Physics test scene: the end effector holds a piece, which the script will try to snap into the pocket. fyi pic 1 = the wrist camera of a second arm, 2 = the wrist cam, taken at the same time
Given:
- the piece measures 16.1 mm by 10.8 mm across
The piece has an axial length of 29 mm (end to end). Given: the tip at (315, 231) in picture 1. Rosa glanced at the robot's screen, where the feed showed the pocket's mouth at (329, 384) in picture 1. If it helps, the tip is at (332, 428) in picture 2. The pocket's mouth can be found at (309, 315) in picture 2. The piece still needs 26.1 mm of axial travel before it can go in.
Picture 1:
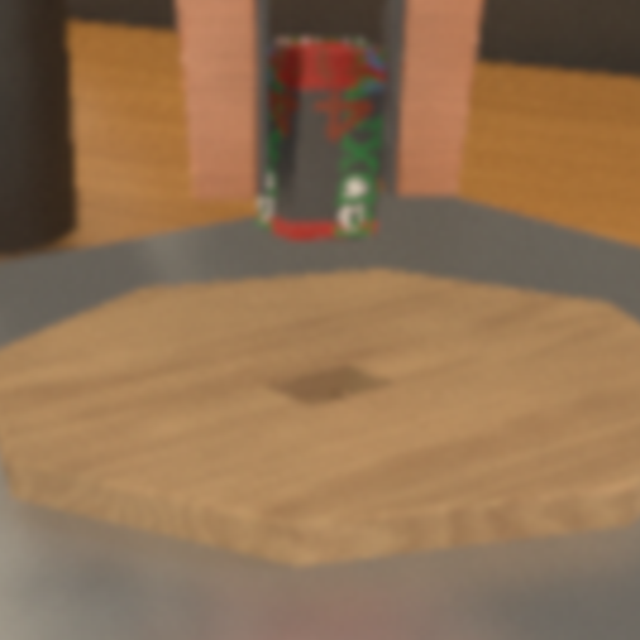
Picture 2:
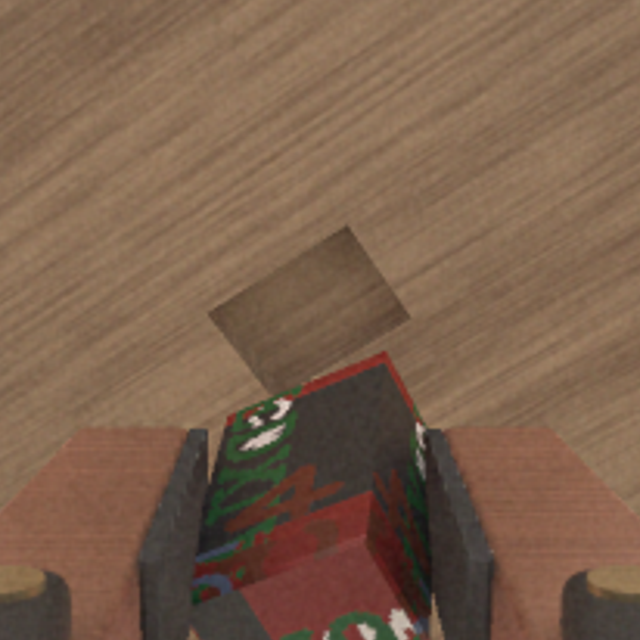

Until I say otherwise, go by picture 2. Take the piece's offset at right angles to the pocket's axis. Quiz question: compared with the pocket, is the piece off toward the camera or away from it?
Toward it

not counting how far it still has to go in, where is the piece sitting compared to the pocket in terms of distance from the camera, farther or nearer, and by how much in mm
nearer, 0.6 mm

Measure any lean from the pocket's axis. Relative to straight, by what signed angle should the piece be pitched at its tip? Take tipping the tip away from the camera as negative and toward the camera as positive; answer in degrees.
-1.5°

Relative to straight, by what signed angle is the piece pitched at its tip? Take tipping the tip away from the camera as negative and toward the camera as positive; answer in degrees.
+1.5°

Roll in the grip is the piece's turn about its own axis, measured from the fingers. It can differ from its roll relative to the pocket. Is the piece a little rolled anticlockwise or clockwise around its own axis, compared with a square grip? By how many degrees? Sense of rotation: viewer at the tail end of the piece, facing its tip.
27.1 deg anticlockwise

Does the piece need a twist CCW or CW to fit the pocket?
It needs a 6.7° twist CCW.

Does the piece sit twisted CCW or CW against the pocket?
It sits twisted 6.7° CW.

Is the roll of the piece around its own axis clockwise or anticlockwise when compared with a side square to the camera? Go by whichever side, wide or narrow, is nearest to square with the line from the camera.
Anticlockwise

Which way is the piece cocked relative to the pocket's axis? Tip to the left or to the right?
Right
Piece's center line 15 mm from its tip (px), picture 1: (323, 137)
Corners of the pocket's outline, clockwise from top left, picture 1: (262, 385), (347, 364), (395, 383), (310, 406)
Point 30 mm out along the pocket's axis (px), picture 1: (329, 206)
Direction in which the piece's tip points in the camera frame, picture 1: [-0.09, 0.93, 0.36]
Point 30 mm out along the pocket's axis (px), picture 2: (308, 455)
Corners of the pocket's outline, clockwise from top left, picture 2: (206, 313), (347, 224), (412, 318), (274, 400)
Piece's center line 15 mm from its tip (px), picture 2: (318, 519)
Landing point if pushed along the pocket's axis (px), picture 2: (330, 310)
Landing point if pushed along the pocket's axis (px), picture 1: (316, 386)

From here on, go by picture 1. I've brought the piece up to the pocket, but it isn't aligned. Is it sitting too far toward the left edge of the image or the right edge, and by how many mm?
The left edge, 2.2 mm

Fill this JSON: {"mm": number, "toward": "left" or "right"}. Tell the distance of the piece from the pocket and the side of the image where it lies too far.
{"mm": 2.2, "toward": "left"}
